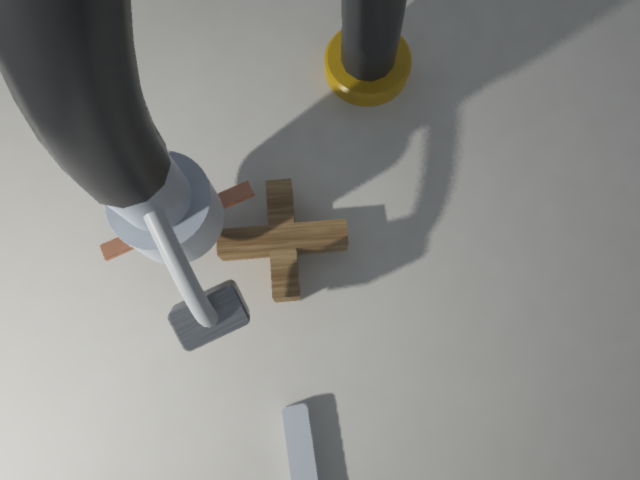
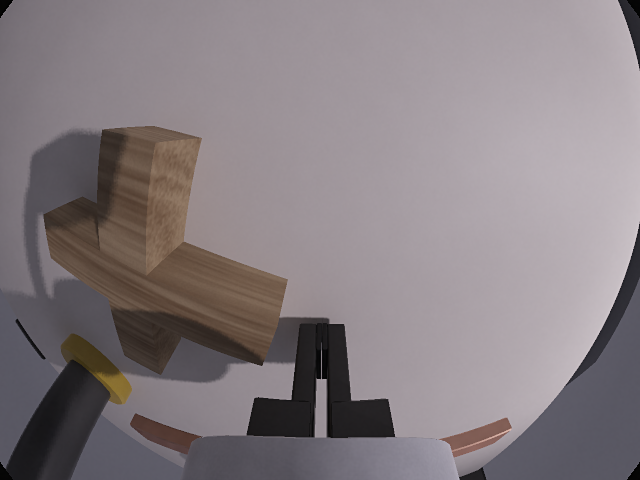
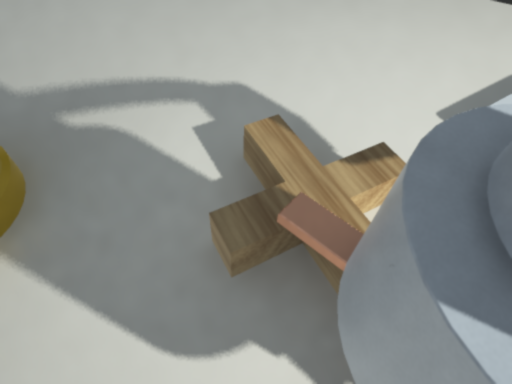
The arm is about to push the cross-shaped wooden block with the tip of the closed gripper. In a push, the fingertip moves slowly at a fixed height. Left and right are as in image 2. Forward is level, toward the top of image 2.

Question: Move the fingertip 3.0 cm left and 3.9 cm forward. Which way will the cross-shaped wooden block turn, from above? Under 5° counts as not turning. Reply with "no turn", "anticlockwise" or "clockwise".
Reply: anticlockwise
